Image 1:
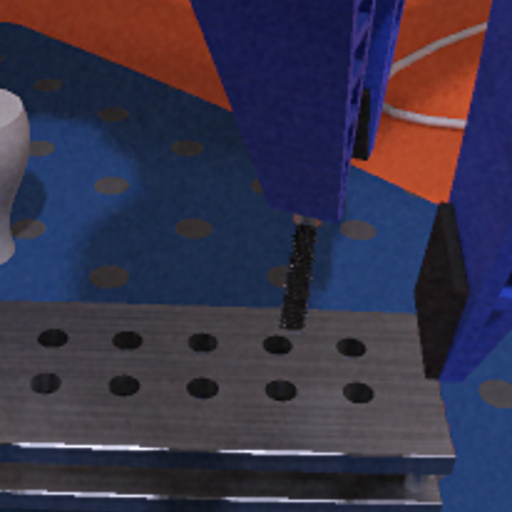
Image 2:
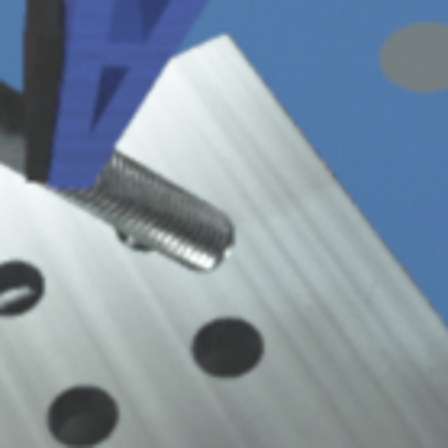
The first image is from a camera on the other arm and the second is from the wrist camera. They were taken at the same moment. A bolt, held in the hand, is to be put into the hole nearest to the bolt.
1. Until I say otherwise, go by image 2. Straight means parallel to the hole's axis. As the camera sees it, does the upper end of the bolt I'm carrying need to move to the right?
Yes
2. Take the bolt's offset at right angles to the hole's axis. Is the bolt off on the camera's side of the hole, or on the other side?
the other side
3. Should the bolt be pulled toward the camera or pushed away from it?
pulled
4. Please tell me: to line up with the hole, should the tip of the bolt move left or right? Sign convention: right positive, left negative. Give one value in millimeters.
0.2
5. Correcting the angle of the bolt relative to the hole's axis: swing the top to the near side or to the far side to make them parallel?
Far side
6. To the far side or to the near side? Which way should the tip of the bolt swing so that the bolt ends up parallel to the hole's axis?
Near side
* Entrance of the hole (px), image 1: (281, 390)
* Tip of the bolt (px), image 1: (291, 330)
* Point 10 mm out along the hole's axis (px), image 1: (285, 354)
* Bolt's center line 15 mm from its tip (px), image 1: (302, 257)
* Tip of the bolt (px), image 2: (209, 242)
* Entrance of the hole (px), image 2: (227, 347)
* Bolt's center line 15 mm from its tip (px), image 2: (102, 181)
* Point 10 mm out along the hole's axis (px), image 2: (218, 289)
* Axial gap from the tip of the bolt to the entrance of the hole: 16.6 mm
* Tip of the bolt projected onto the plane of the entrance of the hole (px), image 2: (224, 342)
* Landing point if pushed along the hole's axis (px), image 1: (284, 390)
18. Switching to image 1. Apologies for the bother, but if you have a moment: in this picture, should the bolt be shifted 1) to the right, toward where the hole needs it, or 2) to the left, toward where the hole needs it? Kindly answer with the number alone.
2
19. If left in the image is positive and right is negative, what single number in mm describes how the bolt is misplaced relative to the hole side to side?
-0.6 mm
